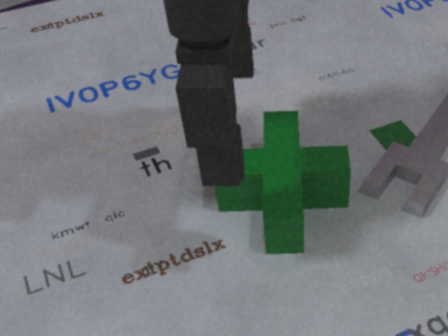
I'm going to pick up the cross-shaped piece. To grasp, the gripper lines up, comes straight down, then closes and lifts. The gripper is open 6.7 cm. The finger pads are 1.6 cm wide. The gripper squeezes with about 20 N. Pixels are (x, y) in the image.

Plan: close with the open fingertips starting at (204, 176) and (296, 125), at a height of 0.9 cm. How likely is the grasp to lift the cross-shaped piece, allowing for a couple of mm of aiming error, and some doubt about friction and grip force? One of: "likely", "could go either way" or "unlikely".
could go either way
